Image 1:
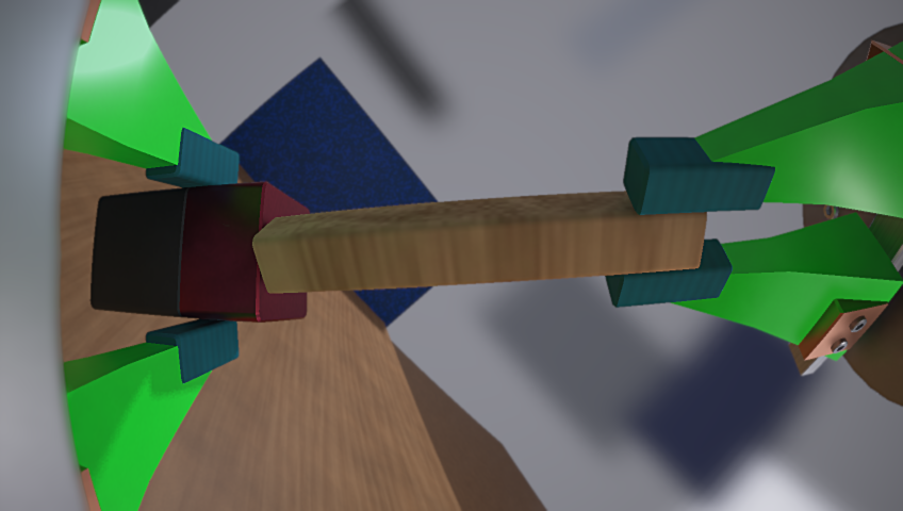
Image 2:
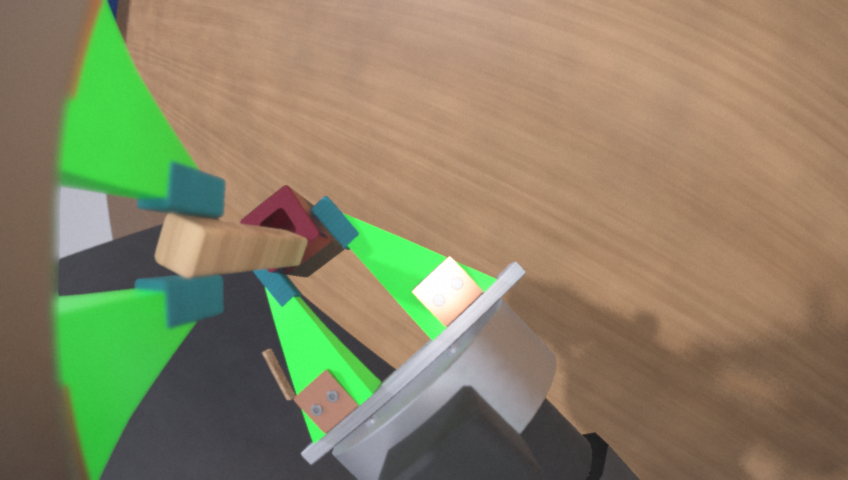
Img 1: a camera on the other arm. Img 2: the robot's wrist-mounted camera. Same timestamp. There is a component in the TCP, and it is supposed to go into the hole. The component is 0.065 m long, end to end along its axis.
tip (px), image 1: [273, 254]
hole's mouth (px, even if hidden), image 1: [287, 257]
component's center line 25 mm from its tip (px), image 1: [425, 243]
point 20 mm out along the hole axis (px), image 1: [394, 257]
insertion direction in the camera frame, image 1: [-1.00, 0.00, 0.02]
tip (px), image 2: [290, 247]
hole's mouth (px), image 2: [277, 227]
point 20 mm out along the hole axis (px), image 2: [252, 217]
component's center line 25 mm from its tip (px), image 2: [261, 247]
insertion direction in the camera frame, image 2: [0.02, 0.13, 0.99]
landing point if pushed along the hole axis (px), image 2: [292, 248]
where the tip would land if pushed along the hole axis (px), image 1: [265, 254]
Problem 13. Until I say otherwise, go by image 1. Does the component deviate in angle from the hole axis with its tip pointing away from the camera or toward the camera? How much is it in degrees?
away, 5 deg
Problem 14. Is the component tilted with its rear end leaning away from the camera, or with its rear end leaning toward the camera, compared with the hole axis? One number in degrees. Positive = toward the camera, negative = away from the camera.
5
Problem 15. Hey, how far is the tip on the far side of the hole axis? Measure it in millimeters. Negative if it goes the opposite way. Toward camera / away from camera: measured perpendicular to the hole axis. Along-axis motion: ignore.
-9.2
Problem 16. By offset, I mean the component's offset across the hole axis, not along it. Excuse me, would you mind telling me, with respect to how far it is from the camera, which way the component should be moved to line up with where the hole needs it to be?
Farther from the camera
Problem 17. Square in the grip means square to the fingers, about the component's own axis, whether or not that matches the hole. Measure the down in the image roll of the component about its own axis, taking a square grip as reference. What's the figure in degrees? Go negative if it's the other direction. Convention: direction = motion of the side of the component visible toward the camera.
-19
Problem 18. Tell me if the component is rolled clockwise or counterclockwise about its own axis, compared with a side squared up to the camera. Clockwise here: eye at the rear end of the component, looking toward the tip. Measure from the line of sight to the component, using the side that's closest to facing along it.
counterclockwise
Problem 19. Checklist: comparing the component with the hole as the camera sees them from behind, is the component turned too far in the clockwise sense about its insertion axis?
No
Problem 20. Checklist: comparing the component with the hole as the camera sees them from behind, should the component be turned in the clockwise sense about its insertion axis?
Yes
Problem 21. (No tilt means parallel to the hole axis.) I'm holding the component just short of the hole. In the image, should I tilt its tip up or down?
Up
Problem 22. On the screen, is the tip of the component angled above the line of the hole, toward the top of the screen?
No
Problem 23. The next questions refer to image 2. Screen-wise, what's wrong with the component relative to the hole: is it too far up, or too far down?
It's too far down on the screen.
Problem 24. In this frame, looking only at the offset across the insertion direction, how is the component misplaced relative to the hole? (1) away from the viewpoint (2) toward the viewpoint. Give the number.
2
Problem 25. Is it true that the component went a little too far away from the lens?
No
